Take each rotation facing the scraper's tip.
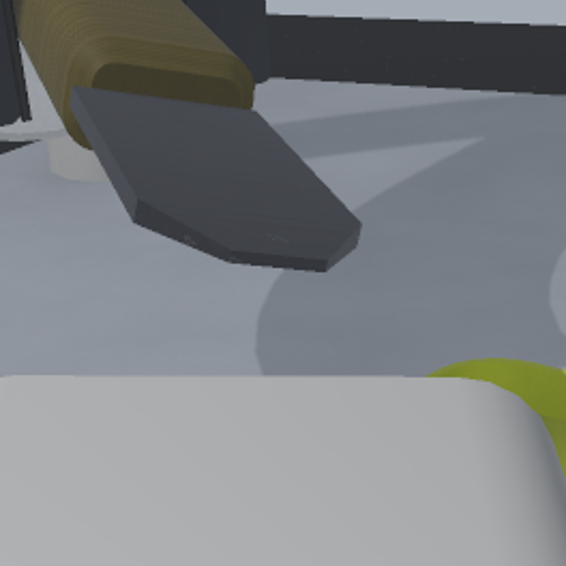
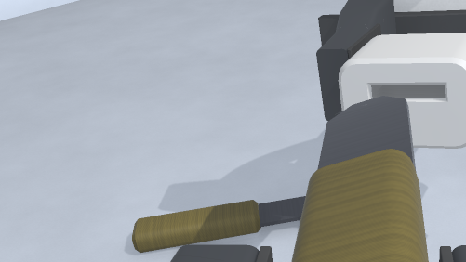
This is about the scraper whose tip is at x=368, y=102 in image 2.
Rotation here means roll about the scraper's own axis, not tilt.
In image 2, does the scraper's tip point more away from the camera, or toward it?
Away

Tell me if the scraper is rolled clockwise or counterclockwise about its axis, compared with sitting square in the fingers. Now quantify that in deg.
17° clockwise

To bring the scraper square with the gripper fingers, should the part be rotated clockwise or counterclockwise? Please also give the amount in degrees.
17° counterclockwise
